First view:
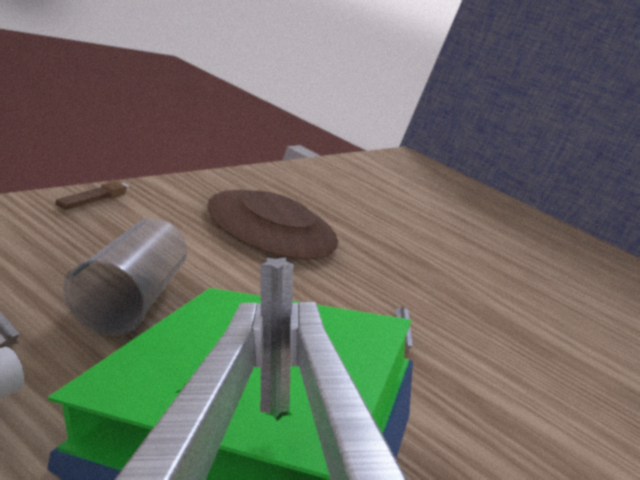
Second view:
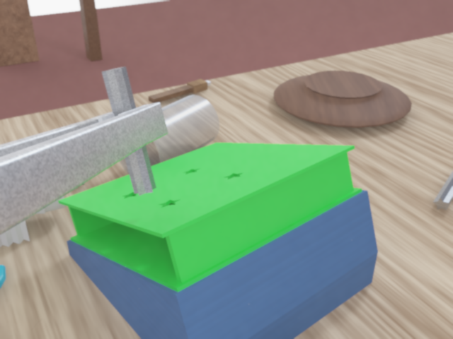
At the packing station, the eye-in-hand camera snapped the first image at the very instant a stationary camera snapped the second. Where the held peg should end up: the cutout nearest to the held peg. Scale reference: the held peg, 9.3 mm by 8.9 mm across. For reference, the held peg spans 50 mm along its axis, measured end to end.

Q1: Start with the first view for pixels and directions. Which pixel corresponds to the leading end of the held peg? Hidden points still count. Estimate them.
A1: (274, 408)

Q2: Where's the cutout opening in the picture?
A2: (279, 411)

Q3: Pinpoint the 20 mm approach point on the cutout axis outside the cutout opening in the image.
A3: (277, 361)

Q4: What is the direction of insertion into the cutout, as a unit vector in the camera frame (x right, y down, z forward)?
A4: [0.00, 0.95, 0.30]

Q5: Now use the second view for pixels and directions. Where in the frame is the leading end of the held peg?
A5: (145, 191)

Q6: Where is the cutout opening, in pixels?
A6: (169, 203)

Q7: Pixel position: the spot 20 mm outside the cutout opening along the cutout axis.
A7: (157, 159)

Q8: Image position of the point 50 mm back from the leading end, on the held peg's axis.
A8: (113, 70)

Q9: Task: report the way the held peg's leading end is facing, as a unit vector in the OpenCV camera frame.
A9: [0.20, 0.94, 0.27]

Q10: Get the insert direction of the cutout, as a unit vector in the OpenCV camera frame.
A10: [0.22, 0.95, 0.23]

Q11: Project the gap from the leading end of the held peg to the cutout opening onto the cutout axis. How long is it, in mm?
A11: 9.7 mm

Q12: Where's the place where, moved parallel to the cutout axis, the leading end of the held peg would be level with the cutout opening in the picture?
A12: (151, 213)

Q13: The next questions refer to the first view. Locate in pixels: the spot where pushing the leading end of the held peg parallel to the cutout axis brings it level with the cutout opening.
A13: (275, 433)

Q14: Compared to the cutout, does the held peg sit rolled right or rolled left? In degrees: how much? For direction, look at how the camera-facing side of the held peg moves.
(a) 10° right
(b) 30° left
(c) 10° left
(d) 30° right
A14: a

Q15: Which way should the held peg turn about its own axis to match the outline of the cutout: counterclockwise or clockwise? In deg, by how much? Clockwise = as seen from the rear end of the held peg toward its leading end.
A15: Clockwise, 10°

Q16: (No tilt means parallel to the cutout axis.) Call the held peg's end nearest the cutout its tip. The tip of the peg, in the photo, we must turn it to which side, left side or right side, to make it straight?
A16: right

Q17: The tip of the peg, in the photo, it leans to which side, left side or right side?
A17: left

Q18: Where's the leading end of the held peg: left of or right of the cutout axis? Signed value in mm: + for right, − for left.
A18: -1.4

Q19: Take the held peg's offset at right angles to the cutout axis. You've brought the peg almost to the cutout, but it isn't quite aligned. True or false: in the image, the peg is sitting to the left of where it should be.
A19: True

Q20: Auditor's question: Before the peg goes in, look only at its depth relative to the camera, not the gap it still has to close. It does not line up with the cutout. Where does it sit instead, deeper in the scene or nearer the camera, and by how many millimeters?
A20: Nearer the camera, 11.4 mm

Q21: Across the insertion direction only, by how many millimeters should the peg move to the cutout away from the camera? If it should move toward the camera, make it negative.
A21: +11.4 mm

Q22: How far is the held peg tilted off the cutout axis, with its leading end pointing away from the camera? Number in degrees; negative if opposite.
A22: 1

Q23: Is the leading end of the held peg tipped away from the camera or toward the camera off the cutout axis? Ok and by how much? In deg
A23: Away, 1°
